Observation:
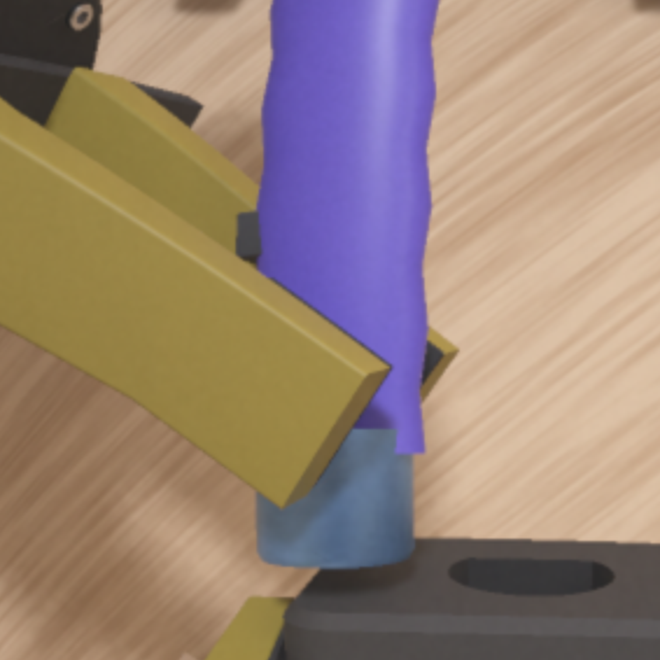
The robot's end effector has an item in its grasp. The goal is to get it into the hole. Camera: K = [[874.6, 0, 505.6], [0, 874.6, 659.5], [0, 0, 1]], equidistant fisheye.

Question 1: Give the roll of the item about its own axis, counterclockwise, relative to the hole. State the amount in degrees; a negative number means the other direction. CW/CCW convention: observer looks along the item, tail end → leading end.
-12
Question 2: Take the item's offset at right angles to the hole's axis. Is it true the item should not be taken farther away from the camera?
No
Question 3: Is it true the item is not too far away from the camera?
Yes
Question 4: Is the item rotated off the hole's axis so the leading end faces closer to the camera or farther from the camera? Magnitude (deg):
6° closer
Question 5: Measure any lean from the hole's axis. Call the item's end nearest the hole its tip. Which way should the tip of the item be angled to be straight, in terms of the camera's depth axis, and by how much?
Away from the camera, 6°
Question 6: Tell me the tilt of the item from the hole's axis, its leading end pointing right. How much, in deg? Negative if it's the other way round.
-1
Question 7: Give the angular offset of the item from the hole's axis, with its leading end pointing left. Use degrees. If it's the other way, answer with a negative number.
+1
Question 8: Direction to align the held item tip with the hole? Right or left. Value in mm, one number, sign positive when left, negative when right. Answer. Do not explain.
-26.4
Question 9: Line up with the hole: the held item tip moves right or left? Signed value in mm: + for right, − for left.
+26.4
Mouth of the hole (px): (531, 571)
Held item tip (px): (335, 556)
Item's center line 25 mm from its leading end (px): (335, 364)
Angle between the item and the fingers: 53°
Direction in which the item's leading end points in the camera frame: [-0.02, 0.97, 0.26]
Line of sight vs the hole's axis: 75°
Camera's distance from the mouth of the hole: 12.1 cm
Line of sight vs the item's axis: 82°
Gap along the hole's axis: 3.9 mm
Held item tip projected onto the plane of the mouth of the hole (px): (336, 585)
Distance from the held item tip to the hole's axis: 27.0 mm
